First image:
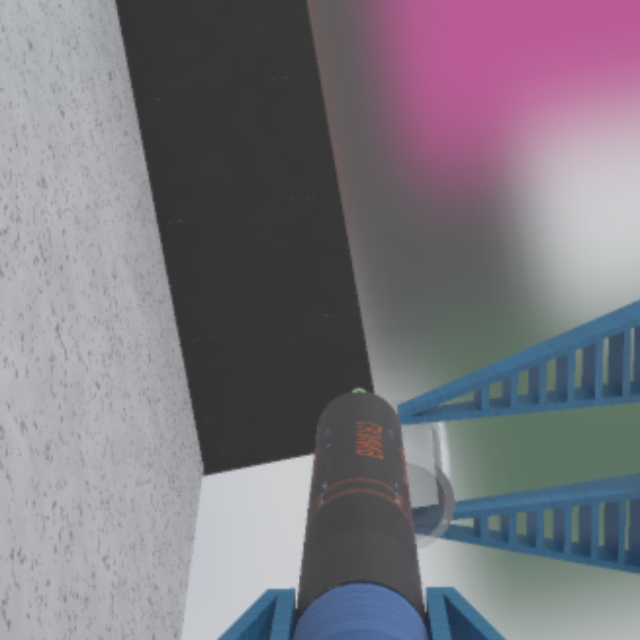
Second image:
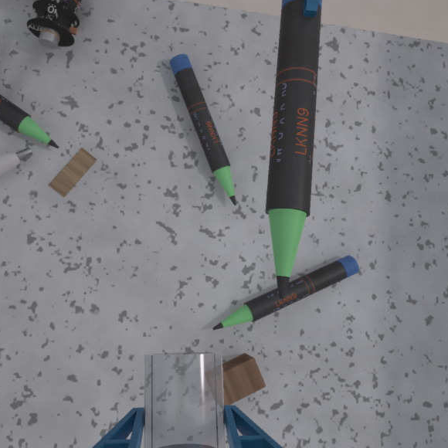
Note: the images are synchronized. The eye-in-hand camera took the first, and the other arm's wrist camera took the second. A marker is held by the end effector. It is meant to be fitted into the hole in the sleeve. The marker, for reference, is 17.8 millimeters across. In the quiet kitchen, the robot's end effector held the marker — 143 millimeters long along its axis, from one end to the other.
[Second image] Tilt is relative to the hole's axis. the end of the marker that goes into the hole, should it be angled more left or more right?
right
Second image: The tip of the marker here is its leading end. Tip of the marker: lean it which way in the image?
Right
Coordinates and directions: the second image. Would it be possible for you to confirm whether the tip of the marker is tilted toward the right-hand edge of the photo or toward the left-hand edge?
It is tilted toward the left-hand edge.
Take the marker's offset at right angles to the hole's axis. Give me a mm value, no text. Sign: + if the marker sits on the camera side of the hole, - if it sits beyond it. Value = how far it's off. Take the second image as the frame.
-14.7
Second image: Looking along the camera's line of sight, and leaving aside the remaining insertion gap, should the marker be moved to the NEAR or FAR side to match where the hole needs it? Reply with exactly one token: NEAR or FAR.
NEAR
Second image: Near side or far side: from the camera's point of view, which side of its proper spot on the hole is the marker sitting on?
Far side
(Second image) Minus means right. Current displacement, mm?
-37.3 mm
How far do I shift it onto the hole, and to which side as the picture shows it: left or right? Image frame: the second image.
37.3 mm to the left
